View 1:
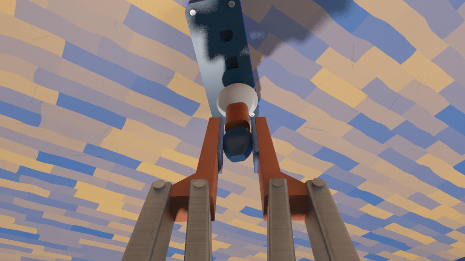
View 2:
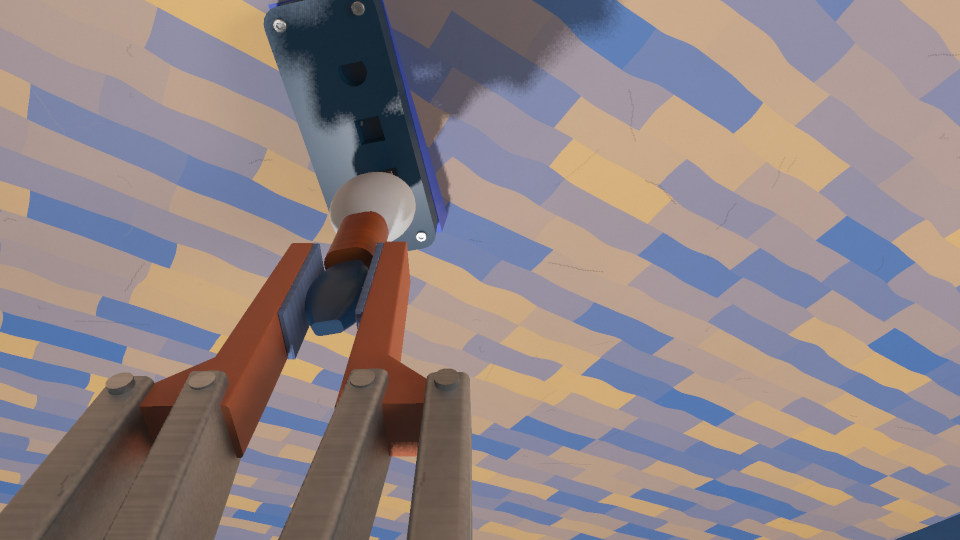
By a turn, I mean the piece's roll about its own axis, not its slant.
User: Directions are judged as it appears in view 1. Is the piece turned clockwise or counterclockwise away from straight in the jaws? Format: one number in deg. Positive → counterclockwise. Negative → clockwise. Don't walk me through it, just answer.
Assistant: +10.1
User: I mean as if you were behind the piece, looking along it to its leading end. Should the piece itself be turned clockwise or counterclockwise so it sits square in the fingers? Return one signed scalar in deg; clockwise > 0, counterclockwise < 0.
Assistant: +10.1
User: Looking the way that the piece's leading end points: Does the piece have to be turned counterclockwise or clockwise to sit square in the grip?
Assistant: Clockwise
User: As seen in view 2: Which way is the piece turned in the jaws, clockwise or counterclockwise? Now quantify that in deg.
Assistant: Counterclockwise, 10.1 degrees
